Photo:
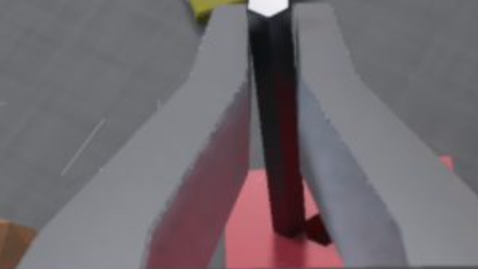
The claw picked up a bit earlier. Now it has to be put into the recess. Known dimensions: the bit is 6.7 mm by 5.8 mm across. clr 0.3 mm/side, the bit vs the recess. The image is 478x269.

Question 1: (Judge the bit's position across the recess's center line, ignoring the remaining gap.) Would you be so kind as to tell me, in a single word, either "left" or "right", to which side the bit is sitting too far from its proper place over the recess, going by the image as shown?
left

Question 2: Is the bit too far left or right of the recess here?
left

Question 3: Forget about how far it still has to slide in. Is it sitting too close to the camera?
No
